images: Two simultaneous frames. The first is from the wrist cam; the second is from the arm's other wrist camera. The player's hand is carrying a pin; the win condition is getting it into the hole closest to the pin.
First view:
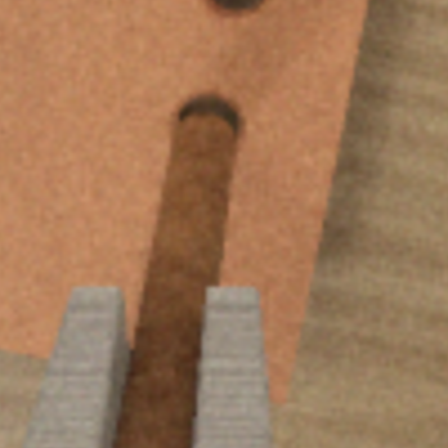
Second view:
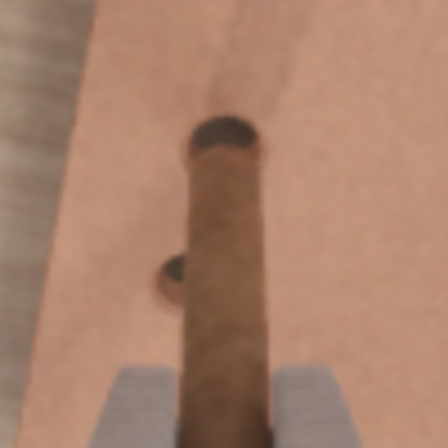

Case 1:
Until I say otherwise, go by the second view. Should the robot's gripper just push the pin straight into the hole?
No. Tilt the pin's rear end 8.2° further from the camera, pivoting on its leading end. Then guide it straight in.
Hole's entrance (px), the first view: (207, 129)
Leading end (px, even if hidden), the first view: (204, 139)
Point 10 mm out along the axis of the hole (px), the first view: (199, 156)
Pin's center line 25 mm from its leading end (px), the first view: (187, 251)
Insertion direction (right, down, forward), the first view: [0.06, -0.09, 0.99]
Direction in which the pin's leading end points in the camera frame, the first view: [0.04, -0.23, 0.97]
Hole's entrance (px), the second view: (224, 152)
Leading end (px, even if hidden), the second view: (225, 176)
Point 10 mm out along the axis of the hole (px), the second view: (226, 211)
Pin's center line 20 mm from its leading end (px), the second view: (225, 277)
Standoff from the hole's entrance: 4.1 mm
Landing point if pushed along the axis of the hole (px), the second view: (224, 152)
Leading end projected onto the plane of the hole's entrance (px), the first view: (207, 129)
